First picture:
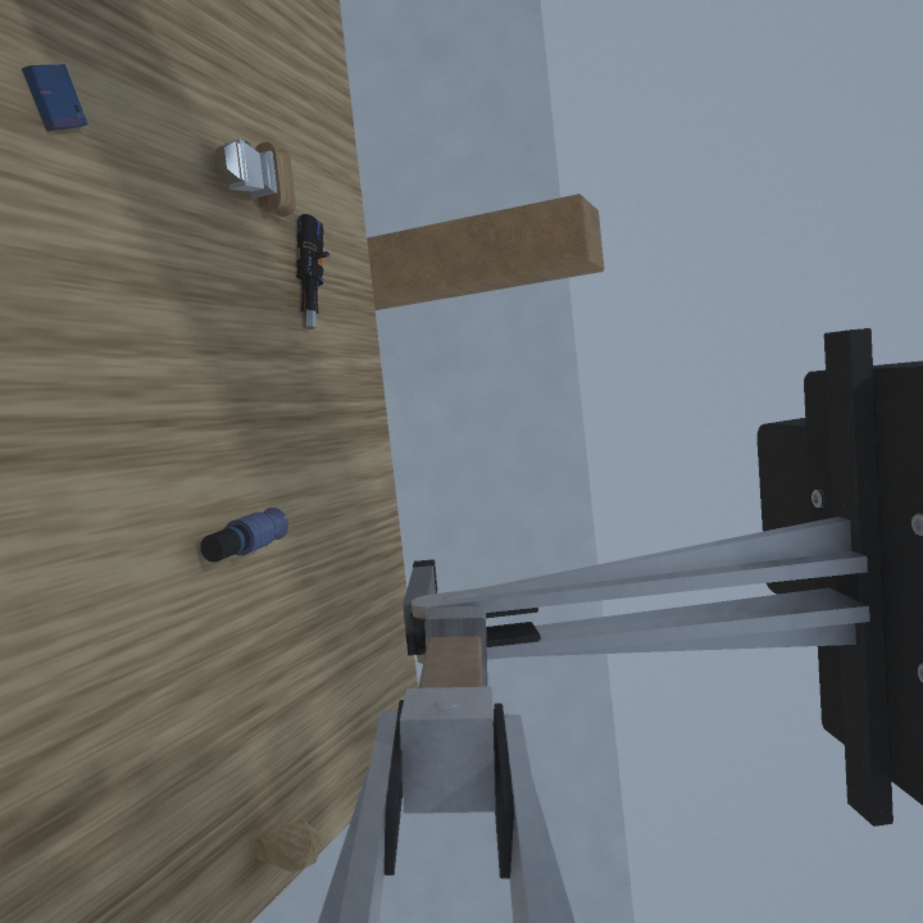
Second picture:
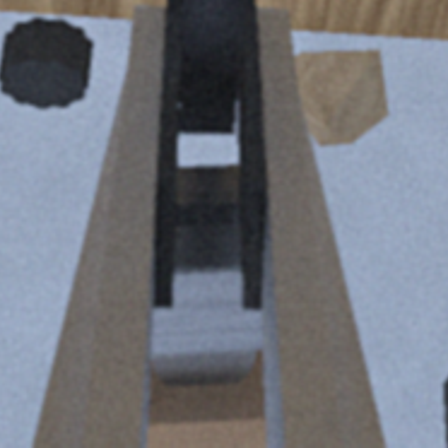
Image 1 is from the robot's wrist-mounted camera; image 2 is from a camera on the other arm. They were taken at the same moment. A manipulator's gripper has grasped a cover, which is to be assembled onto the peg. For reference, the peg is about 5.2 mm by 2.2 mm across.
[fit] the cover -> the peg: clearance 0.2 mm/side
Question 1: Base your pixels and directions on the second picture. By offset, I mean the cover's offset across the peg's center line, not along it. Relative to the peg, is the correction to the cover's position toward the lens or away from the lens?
Away from the lens

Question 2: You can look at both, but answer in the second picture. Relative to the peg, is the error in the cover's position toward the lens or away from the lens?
Toward the lens
